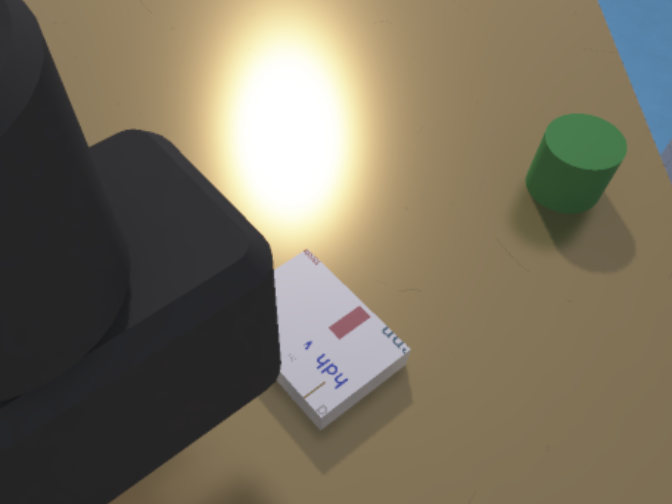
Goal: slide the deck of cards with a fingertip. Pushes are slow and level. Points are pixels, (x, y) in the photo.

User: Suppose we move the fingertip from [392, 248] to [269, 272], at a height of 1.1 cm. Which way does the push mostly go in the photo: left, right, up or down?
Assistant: left

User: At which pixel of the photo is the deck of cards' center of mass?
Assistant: [313, 334]

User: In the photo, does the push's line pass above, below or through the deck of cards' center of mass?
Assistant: Above it

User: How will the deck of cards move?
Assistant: It slides, and turns counterclockwise by about 35° (seen from above).
